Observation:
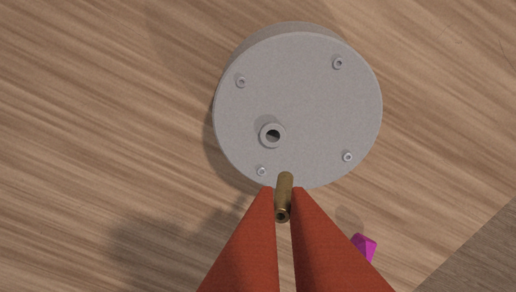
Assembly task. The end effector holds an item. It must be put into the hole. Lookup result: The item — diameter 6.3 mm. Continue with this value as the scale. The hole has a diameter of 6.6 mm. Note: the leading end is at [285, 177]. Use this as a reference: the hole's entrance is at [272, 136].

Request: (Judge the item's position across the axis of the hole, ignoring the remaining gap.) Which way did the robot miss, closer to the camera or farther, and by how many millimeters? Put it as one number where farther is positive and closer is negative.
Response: +6.5 mm
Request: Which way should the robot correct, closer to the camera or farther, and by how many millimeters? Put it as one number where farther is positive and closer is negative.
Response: -6.5 mm
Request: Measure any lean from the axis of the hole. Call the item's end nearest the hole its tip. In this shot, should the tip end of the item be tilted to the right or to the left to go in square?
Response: It should be tilted to the left.
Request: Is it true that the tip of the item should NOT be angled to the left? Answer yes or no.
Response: no
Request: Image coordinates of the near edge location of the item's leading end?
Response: [284, 171]
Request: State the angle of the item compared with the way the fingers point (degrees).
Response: 7.6°
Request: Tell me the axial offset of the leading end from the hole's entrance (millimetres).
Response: 25.6 mm
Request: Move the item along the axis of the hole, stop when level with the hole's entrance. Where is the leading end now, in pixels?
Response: [282, 148]
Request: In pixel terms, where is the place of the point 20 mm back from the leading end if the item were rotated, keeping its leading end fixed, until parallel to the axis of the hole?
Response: [289, 208]
